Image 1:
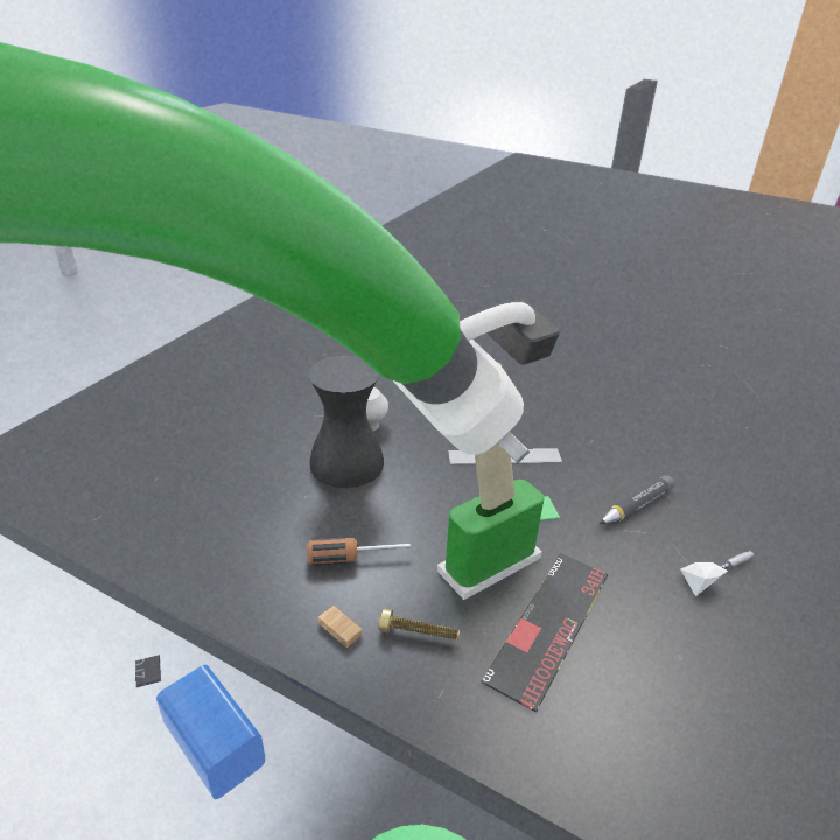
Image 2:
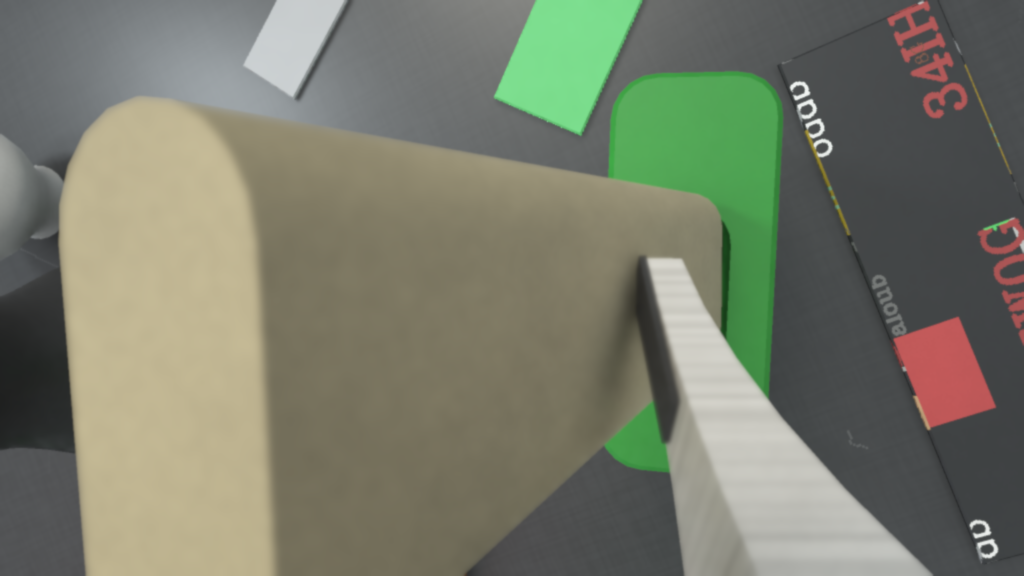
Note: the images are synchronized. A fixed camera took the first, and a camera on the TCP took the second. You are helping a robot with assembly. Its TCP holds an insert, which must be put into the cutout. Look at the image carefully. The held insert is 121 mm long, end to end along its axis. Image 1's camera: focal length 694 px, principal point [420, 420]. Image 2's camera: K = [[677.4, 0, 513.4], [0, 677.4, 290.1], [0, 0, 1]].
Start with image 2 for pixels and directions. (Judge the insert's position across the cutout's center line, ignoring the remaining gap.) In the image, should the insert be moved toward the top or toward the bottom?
Bottom
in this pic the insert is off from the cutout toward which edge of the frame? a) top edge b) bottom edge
a
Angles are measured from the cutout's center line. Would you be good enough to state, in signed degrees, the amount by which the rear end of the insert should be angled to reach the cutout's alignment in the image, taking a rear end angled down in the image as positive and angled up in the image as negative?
-3°
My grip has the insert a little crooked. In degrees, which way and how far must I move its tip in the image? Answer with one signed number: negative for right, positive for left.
14°
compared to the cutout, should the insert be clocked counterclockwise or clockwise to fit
clockwise
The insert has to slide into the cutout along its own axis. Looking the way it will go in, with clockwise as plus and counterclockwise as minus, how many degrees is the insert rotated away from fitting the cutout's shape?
-2°
